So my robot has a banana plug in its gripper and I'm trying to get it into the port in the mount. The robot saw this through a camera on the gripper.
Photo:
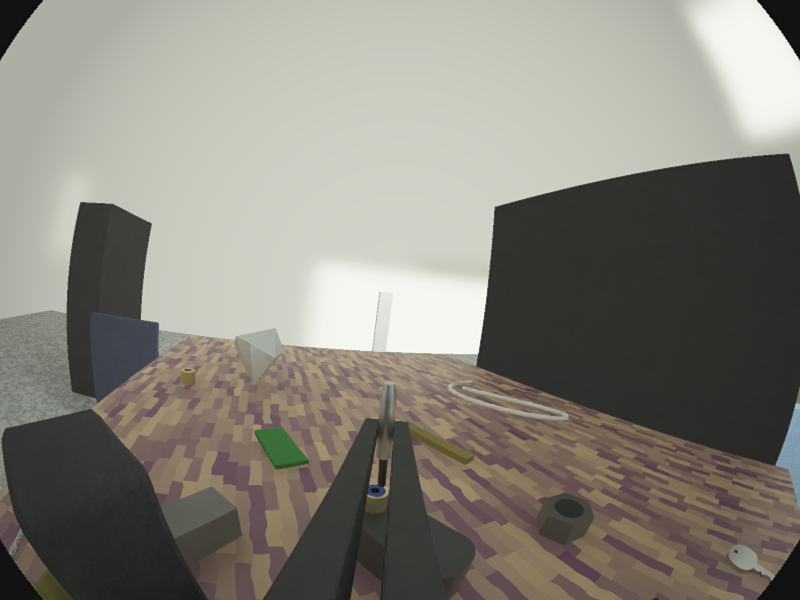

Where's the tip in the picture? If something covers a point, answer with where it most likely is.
[381, 485]
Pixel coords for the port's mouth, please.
[375, 490]
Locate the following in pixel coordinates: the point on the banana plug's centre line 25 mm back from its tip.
[384, 443]
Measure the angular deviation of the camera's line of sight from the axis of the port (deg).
52
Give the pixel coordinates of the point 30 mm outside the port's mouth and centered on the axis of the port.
[381, 440]
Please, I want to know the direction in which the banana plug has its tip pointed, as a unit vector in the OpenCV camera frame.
[-0.08, 1.00, 0.03]
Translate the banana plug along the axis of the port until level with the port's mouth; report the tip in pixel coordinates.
[380, 492]
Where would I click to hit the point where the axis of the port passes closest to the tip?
[376, 483]
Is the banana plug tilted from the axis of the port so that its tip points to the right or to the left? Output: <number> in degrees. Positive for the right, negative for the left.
3
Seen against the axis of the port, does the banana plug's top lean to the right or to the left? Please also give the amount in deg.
3° left
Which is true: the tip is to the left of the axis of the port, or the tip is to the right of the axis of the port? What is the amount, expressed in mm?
3 mm right
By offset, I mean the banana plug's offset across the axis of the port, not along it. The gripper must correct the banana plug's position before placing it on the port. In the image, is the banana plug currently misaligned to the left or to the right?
To the right
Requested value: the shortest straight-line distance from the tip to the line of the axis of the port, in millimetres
3
